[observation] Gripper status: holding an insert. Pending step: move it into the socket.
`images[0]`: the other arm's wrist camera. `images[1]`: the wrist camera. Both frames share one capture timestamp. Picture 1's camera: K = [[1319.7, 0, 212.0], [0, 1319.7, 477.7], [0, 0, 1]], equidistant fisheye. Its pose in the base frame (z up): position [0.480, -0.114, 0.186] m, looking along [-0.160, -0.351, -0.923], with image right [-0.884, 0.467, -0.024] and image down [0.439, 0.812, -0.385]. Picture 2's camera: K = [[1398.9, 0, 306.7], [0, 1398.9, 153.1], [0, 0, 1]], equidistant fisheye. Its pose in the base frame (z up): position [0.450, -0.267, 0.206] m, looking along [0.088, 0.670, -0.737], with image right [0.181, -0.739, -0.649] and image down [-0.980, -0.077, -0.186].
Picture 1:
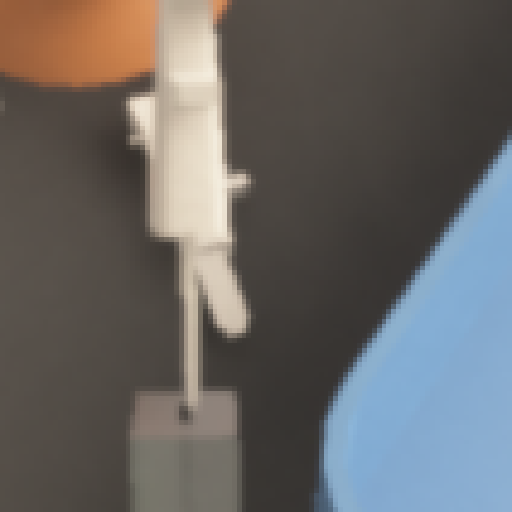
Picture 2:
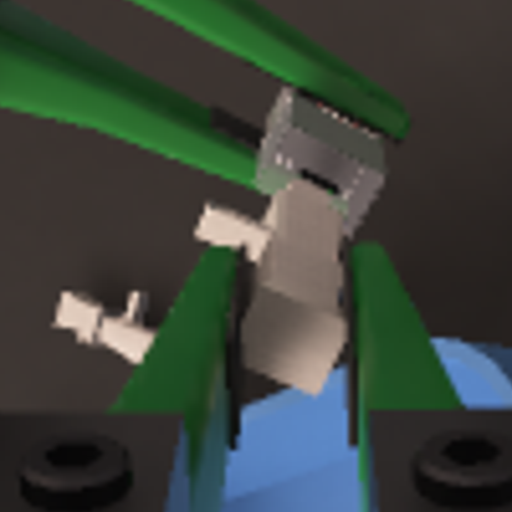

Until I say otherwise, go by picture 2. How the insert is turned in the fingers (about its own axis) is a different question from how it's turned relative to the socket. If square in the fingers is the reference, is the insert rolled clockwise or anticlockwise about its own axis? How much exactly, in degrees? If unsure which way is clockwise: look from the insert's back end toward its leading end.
Can't tell exactly from this view: probably between 36.0 deg clockwise and 8.0 deg clockwise. I'd look again from closer, or from another side.
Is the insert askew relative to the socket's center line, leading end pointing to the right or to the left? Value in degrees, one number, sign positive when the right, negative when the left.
1.4
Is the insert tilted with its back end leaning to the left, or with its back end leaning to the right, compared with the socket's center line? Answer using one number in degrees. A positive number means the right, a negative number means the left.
-1.4
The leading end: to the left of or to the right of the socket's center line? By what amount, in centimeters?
left, 0.1 cm
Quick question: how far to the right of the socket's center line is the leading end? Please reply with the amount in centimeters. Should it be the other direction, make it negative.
-0.1
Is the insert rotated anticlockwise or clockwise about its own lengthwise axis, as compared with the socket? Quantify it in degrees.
Unclear from this view: probably between 8.0 deg clockwise and 20.0 deg anticlockwise. A closer look or another angle would help.
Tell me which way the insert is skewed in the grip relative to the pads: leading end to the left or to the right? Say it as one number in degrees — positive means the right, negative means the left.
1.9
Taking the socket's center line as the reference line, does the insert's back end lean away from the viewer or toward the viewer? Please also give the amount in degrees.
toward, 0.7 deg
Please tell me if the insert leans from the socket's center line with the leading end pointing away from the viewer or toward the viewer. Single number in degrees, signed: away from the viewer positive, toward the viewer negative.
0.7
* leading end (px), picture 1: (191, 406)
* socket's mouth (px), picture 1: (185, 413)
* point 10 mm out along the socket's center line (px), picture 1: (182, 298)
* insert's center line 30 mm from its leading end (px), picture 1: (184, 47)
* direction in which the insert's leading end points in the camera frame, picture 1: [0.02, 0.93, 0.36]
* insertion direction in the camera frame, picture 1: [0.02, 0.94, 0.34]
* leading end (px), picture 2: (310, 184)
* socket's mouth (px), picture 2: (320, 182)
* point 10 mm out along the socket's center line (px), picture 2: (319, 208)
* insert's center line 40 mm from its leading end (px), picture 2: (293, 307)
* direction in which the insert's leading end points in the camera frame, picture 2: [0.04, -0.25, 0.97]
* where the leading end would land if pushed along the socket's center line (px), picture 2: (310, 182)
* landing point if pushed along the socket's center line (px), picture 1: (192, 416)
